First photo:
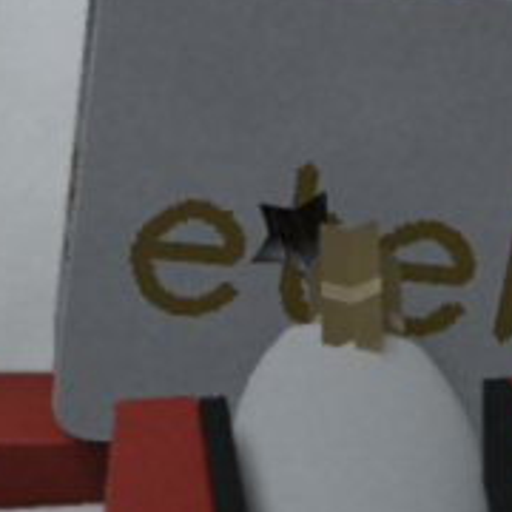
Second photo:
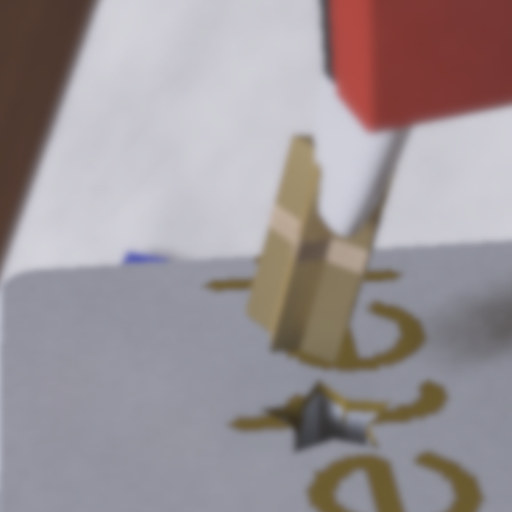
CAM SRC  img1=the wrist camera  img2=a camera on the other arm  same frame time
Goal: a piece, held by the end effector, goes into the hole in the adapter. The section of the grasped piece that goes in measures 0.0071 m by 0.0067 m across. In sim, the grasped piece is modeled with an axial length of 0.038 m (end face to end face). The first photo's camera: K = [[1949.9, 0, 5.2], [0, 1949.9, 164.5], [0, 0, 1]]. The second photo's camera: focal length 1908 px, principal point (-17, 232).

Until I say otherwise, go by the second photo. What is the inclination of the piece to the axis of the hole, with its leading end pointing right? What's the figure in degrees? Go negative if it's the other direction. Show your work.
Leading end at (297, 332)
10 mm back along its center line: (333, 207)
If it were straight, that would be at (297, 200)
The difference has a component of 35.6 px right
At about 15.99 px/mm, that's 35.6 / 15.99 = 2.2 mm
Its rear end leans asin(2.2 / 10) = 13° that way, so its leading end points left
Answer: -13
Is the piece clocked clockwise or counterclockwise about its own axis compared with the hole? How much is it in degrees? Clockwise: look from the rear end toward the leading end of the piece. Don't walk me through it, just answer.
Clockwise, 3°
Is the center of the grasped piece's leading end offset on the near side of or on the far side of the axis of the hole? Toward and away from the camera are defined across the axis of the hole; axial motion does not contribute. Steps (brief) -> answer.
The second photo: leading end at (297, 332), hole at (328, 417)
The first photo: leading end at (352, 249), hole at (300, 237)
Let g be the gap along the axis, d the offset away from the second photo's camera, and s the offset to the right in the second photo
s ≈ -2.0 mm
In the second photo it looks 5.6 mm out along the axis: 0.82 g + 0.57 d + 0.01 s = 5.6
In the first photo it looks 3.7 mm across the axis (right is positive): 0.88 d - 0.47 s = 3.7
Solving: g = 4.7 mm, d = 3.1 mm
Answer: Far side
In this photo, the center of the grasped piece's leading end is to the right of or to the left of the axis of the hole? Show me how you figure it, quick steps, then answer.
Leading end at (297, 332), hole at (328, 417)
Gap along the axis ≈ 4.6 mm
Pushed straight in, it lands at (297, 390)
Its miss has a component of 30.8 px left
Scale that way ≈ 15.25 px/mm
Offset = 30.8 / 15.25 = 2.0 mm
Answer: Left
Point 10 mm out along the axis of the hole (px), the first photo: (314, 295)
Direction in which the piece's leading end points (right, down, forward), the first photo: [0.12, -0.59, 0.80]
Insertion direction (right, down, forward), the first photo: [0.03, -0.41, 0.91]
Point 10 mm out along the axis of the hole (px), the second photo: (329, 288)
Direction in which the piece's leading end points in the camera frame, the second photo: [-0.14, 0.83, 0.55]
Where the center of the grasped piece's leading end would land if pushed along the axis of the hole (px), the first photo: (344, 223)
